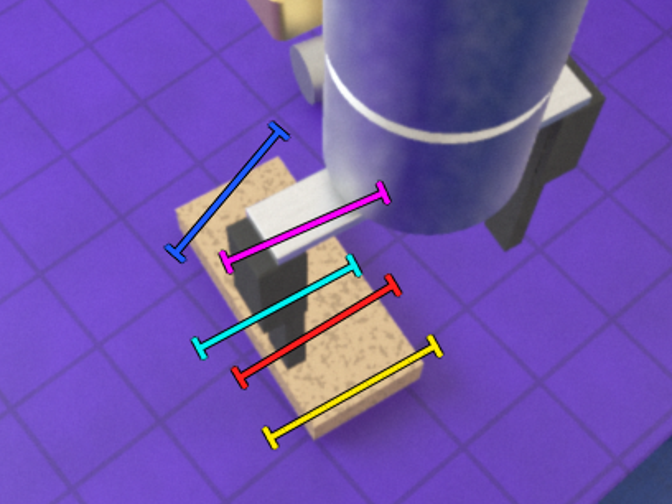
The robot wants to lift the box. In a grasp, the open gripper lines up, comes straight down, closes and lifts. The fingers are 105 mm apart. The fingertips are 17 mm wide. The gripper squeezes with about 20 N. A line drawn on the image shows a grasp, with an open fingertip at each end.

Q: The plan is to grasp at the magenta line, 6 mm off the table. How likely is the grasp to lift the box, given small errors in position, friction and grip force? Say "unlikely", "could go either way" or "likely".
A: unlikely
